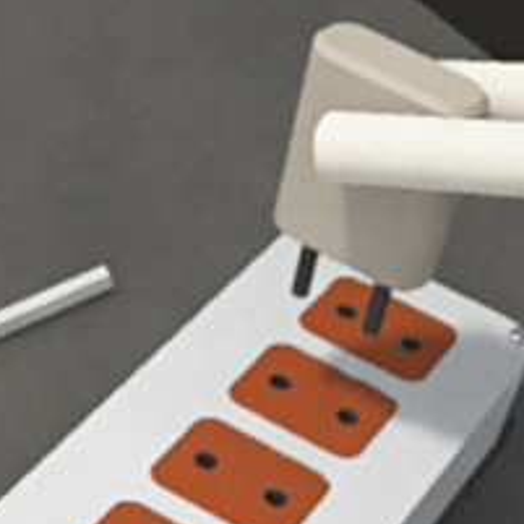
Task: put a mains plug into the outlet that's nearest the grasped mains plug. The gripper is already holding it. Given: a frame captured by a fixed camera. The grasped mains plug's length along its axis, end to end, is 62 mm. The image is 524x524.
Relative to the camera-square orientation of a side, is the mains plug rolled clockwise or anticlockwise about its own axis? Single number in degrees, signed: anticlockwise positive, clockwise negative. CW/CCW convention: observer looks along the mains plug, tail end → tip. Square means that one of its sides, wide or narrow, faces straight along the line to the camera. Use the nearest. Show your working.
Across its tip, its midline runs from (291, 290) to (377, 335)
Square to the camera, that would run from (285, 299) to (383, 325)
So it's rolled about 19° clockwise
Final answer: -19
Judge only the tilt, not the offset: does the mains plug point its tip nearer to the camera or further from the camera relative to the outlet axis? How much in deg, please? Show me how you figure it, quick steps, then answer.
If it were straight, the mains plug would be seen about 54° from end-on
It's seen about 53° from end-on
Its tail end leans 54 - 53 = 1° nearer to the camera, so its tip points further from the camera
Final answer: 1 degree further
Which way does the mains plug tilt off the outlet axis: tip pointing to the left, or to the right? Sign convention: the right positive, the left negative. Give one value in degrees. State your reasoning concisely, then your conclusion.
Tip at (334, 312)
50 mm back along its center line: (387, 119)
If it were straight, that would be at (390, 117)
The difference has a component of 1.7 px to the left
At about 4.87 px/mm, that's 1.7 / 4.87 = 0.3 mm
Its tail end leans asin(0.3 / 50) = 0° that way
Final answer: 0
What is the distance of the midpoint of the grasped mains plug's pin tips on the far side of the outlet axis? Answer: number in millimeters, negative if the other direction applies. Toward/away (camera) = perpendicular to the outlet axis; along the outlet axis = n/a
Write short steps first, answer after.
Tip at (334, 312), outlet at (313, 399)
Gap along the axis ≈ 28.8 mm
Pushed straight in, it lands at (307, 407)
Its miss has a component of 9.9 px nearer to the camera
Scale that way ≈ 2.65 px/mm
Offset = 9.9 / 2.65 = 3.7 mm
Final answer: -3.7
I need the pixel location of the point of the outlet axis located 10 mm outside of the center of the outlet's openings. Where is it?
(322, 367)
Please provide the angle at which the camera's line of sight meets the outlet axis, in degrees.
51
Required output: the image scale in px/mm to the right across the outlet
4.1
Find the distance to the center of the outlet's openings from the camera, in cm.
40.4 cm
